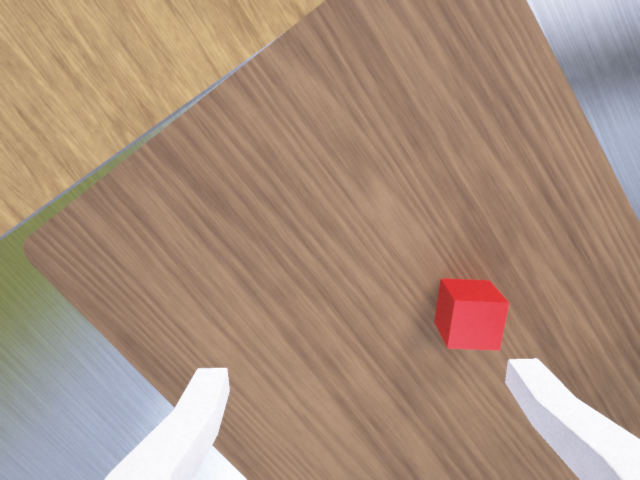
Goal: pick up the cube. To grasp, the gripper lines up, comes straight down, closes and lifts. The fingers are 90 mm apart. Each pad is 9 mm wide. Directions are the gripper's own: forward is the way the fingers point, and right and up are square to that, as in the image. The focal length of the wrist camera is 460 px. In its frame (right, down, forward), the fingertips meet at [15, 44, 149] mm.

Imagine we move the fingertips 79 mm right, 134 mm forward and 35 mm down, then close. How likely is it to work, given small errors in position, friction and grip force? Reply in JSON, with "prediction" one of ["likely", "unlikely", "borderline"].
{"prediction": "borderline"}
